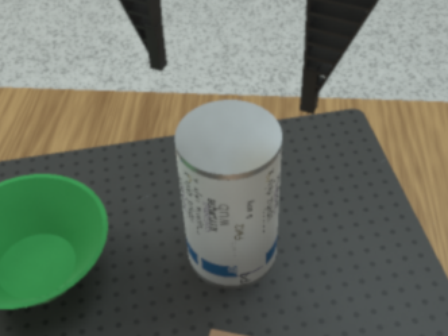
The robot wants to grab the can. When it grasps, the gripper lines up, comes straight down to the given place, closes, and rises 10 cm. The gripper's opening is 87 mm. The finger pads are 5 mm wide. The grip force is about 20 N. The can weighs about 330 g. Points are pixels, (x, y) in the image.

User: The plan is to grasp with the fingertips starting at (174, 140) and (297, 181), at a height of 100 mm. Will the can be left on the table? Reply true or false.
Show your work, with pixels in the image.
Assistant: Way in: clear.
The fingers overlap it by 22 mm from their tips.
Width at the pads: 65 mm
Once gripped, the pads press on it head-on.
Weight: about 330 g
Center of mass: (230, 199), 2 mm horizontally from the middle of where it's gripped
The pads can hold that.
Answer: false
